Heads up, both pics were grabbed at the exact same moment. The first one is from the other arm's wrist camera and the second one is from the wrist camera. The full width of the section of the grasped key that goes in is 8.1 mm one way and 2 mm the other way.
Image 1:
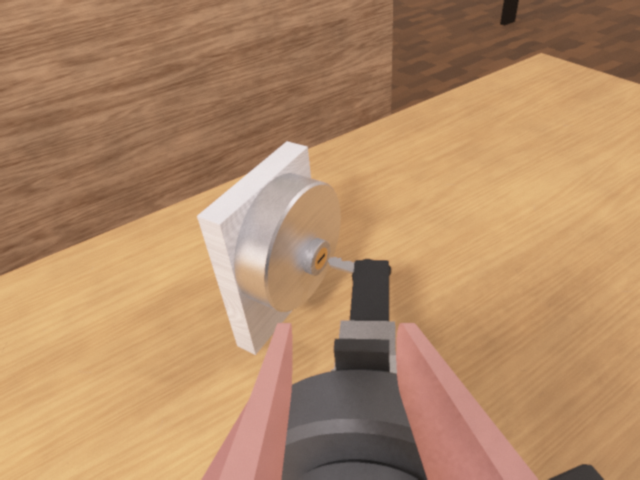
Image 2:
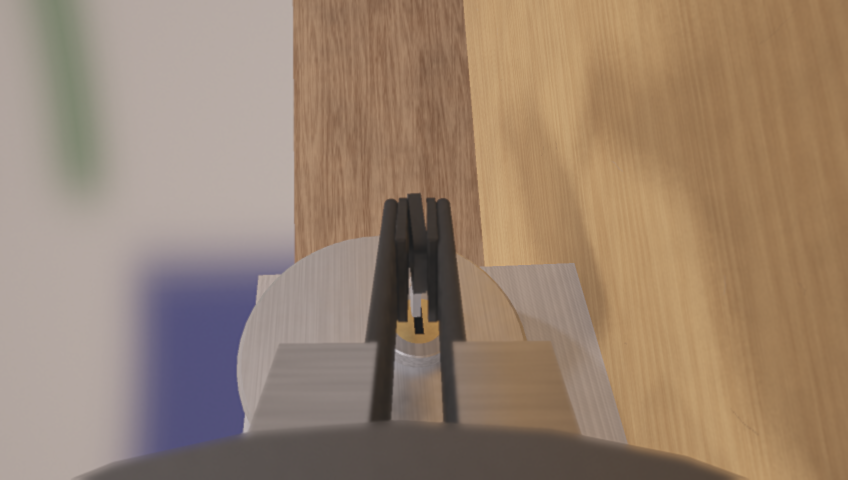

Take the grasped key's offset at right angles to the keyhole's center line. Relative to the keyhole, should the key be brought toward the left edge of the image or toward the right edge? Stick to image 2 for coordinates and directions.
It should be brought toward the right edge.

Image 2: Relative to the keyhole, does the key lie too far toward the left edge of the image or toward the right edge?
It lies too far toward the left edge.

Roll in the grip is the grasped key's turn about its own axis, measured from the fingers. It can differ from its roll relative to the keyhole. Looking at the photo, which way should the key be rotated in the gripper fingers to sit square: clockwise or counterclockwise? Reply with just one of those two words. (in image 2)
clockwise

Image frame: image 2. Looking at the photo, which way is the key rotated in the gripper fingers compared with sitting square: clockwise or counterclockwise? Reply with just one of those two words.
counterclockwise

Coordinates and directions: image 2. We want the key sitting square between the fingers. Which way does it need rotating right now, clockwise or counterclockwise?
It needs rotating clockwise, by 5.5°.

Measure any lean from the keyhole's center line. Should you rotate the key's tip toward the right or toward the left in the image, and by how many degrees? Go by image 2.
Toward the left, 1.8°

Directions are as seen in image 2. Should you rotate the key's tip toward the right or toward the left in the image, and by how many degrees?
Toward the left, 1.8°
